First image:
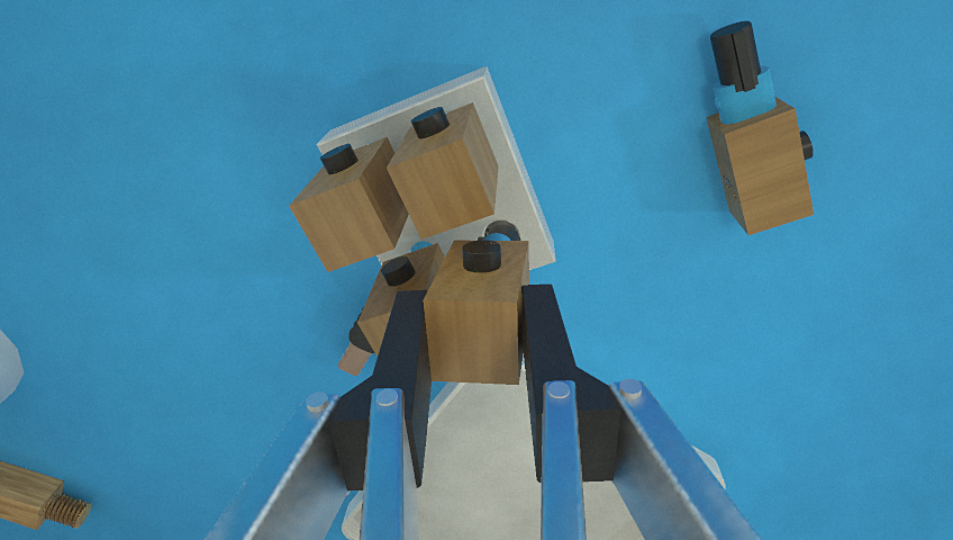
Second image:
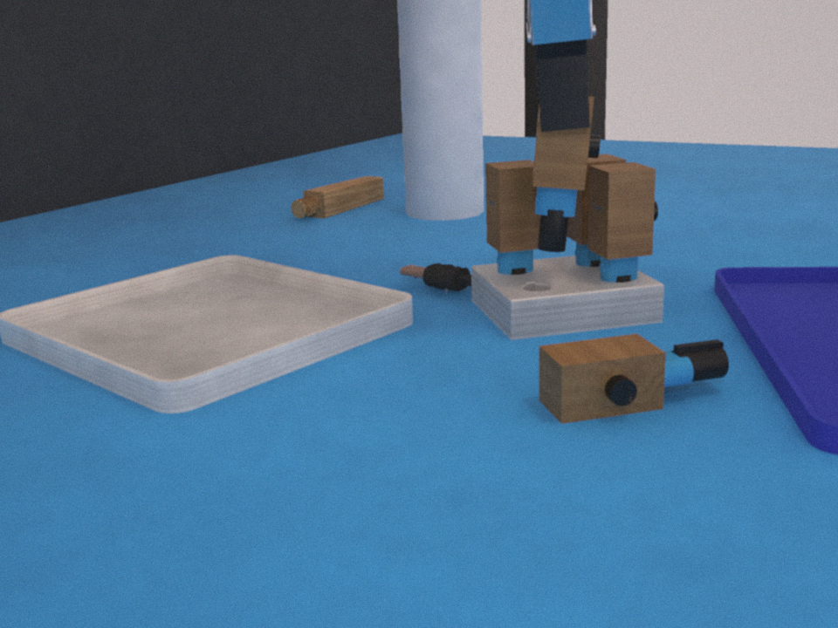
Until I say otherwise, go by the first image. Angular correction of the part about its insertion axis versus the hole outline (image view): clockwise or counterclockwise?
counterclockwise

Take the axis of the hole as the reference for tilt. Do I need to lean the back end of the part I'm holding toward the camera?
No.

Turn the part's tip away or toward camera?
toward

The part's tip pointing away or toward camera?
away

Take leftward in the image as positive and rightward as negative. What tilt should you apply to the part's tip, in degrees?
5°

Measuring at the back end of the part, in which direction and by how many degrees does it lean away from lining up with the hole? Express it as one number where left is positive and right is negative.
+5°

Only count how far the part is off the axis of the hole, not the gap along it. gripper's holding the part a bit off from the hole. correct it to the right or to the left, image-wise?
to the left

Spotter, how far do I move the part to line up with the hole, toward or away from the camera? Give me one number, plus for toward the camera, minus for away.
-7.7 mm
